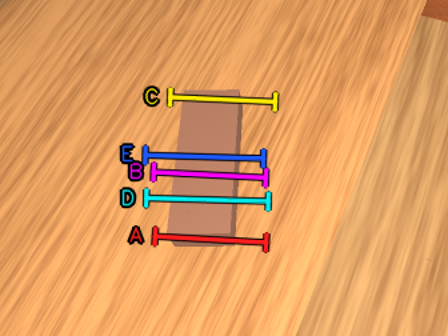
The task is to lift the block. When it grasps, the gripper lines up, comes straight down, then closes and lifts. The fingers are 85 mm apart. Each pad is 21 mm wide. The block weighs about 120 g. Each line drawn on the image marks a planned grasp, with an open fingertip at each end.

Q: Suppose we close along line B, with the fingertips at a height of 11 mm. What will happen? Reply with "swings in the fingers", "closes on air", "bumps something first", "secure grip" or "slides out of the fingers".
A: secure grip
